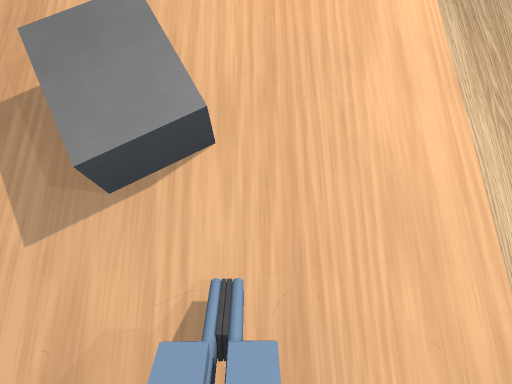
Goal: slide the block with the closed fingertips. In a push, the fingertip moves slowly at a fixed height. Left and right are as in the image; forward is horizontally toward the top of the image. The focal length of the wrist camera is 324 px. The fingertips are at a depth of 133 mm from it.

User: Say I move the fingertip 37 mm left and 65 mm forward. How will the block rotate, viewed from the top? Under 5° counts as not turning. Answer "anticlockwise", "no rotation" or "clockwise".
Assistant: no rotation

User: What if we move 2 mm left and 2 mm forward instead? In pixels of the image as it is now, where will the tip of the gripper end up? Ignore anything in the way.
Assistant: (221, 284)

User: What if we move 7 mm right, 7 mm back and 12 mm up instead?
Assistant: (244, 309)

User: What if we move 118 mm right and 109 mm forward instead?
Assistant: (459, 72)

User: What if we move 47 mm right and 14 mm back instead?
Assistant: (344, 328)
